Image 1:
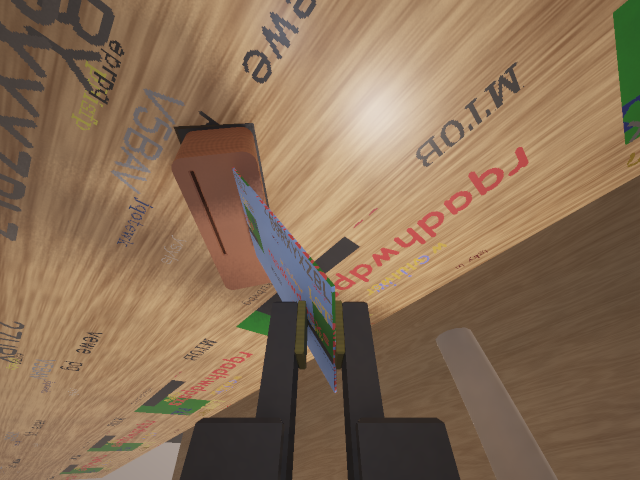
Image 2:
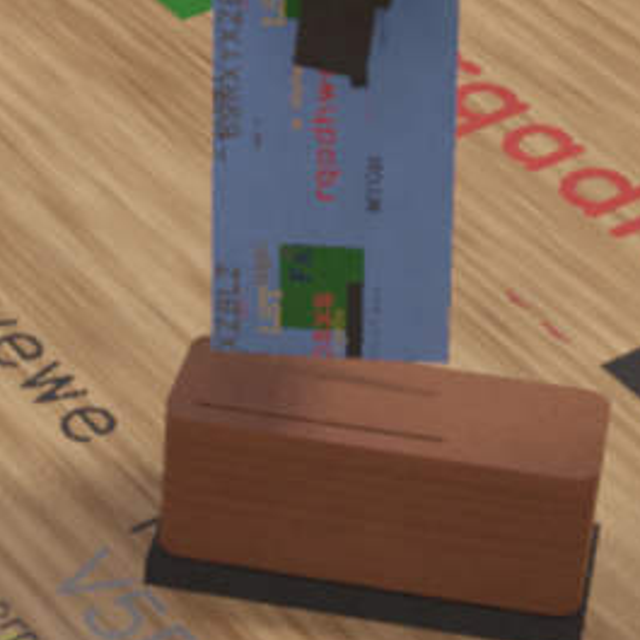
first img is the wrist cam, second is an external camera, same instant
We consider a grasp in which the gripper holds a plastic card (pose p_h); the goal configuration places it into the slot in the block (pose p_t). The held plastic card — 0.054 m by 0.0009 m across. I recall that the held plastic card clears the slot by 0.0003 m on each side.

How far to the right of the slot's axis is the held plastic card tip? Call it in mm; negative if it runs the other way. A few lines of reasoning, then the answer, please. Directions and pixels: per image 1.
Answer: Tip at [246, 217], slot at [210, 219]
Gap along the axis ≈ 4.9 mm
Pushed straight in, it lands at [246, 211]
Its miss has a component of 35.2 px to the right
Scale that way ≈ 1.99 px/mm
Offset = 35.2 / 1.99 = 17.7 mm
So: 17.7
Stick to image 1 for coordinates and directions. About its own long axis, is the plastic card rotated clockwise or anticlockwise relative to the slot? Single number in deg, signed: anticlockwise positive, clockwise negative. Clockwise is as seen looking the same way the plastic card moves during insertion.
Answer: 0
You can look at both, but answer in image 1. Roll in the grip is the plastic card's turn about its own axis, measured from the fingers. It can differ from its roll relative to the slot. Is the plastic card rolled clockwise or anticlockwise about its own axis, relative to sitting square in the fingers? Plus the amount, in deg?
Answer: anticlockwise, 3 deg
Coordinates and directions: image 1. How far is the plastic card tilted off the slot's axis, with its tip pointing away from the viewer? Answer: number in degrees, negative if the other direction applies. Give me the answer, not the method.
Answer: 10
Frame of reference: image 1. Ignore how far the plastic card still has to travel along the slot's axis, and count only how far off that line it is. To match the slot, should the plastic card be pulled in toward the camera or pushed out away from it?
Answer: Pushed out
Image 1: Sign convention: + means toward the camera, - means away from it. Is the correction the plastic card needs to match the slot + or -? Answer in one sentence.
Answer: The correction is -.
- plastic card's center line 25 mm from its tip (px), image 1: [262, 240]
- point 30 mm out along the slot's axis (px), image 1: [205, 259]
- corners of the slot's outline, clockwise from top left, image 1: [190, 173], [193, 173], [225, 253], [223, 254]
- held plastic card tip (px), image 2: [329, 357]
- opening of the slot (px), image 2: [318, 420]
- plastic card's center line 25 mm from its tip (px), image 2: [331, 247]
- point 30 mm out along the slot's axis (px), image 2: [327, 302]
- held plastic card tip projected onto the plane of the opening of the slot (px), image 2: [327, 375]
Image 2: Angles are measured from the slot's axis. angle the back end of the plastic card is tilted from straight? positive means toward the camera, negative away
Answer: -17°
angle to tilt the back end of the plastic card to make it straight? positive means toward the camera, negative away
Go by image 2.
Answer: +17°
